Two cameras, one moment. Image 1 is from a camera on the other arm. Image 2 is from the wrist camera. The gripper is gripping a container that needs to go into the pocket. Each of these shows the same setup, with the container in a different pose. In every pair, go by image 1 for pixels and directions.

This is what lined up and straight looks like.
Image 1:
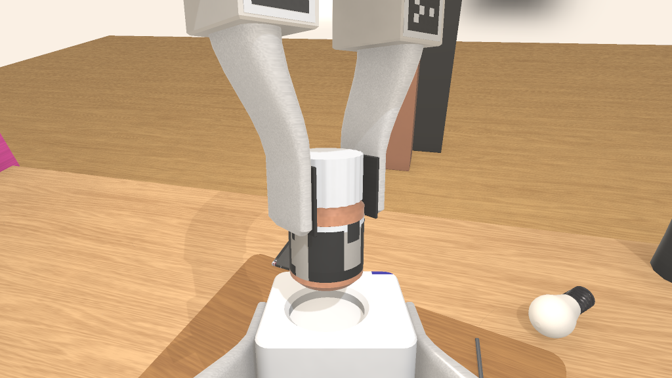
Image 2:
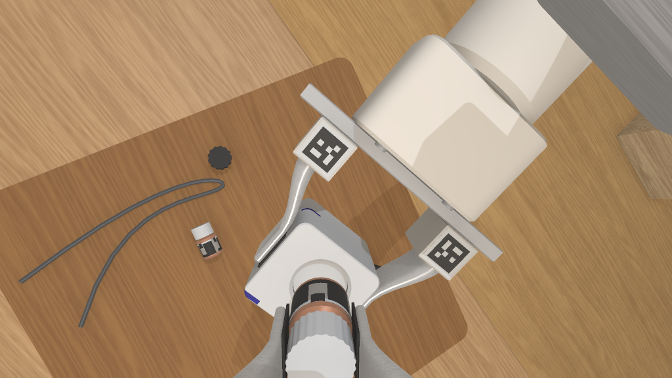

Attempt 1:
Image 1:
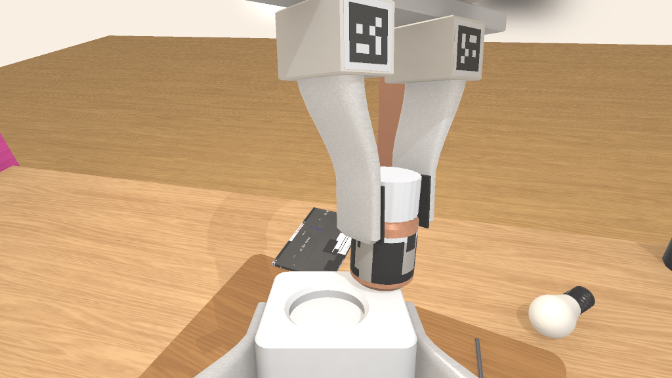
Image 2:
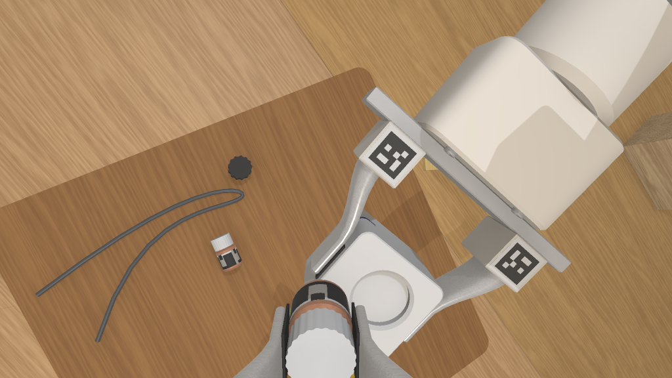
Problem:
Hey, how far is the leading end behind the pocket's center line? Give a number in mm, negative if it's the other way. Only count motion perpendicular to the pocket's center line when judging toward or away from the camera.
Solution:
16.2

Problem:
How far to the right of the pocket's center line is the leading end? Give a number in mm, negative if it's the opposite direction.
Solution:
16.7
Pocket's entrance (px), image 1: (326, 305)
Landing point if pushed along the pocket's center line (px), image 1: (381, 280)

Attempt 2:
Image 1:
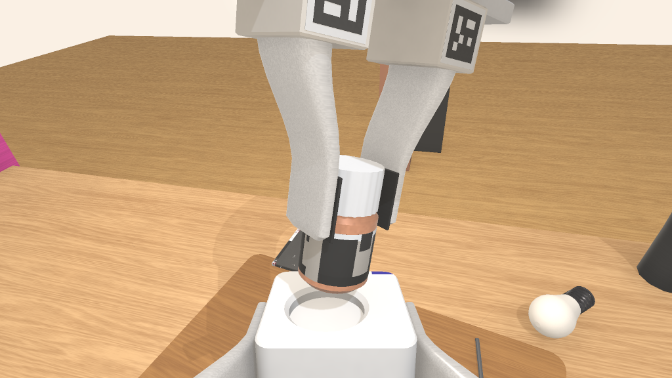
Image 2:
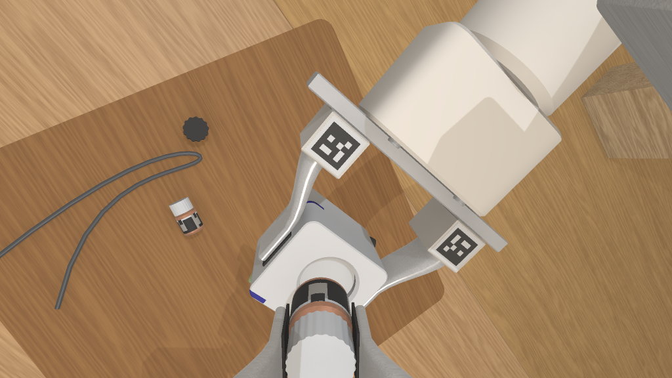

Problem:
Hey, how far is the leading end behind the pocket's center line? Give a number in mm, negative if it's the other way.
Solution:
3.8

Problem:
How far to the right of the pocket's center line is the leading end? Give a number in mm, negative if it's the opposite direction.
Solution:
1.6
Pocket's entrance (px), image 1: (326, 305)
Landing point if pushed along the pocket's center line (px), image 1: (332, 298)

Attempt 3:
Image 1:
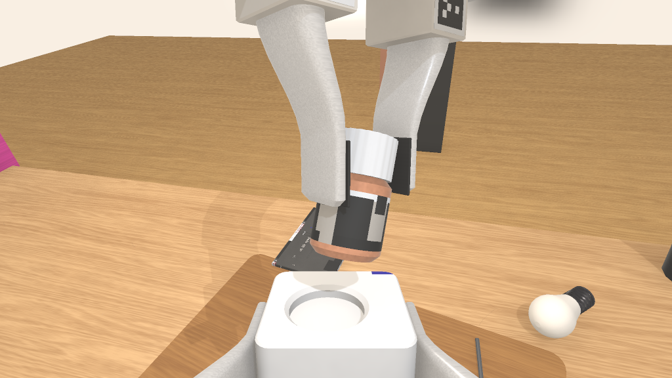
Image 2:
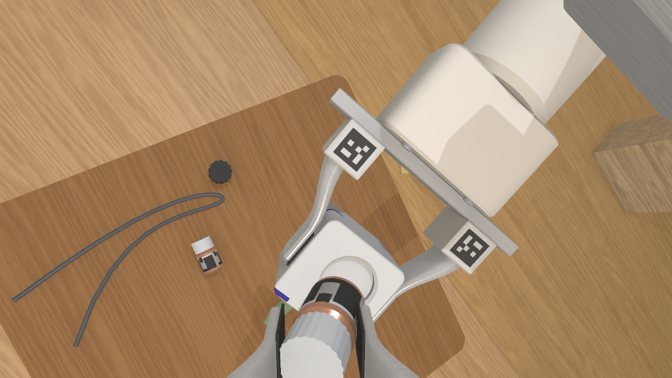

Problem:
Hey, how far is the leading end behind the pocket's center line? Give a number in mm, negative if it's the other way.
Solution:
2.9

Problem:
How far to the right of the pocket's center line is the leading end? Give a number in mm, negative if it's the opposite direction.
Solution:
4.9
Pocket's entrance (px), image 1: (326, 305)
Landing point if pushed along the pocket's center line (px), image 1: (343, 300)
